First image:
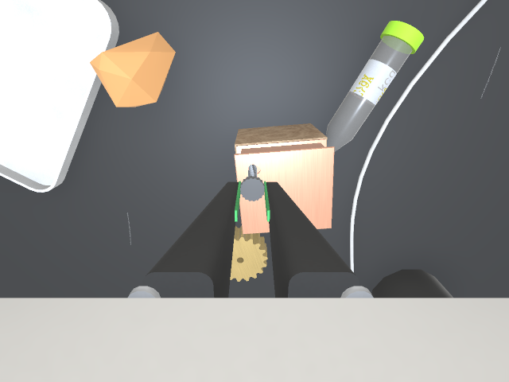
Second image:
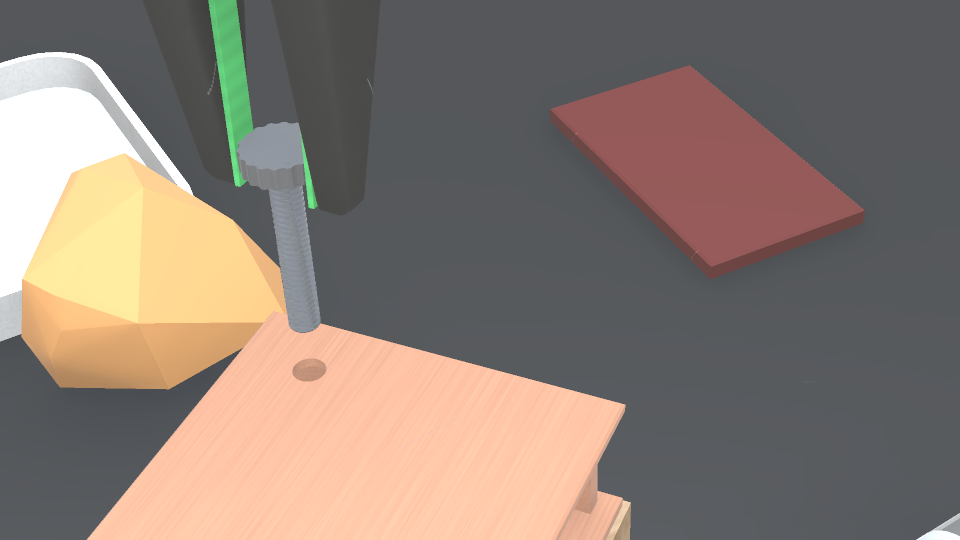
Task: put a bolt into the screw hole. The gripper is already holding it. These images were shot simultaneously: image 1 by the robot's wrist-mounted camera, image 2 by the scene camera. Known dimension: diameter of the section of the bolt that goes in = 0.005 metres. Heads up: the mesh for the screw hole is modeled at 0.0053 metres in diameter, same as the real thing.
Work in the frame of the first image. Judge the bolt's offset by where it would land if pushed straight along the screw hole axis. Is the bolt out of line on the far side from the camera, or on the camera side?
On the camera side, 3 mm.

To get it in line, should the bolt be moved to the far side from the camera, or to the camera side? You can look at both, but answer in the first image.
To the far side from the camera, 3 mm.
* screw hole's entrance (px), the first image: x=256, y=170
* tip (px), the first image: x=252, y=168
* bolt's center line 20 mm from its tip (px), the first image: x=252, y=180
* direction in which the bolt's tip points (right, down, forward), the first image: [0.00, -0.39, 0.92]
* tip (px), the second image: x=304, y=323
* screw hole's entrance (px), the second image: x=309, y=369
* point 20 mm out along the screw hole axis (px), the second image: x=294, y=268
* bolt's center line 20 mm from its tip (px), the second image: x=289, y=218
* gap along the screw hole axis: 6 mm
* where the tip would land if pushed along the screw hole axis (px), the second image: x=309, y=353
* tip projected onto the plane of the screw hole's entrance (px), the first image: x=252, y=165
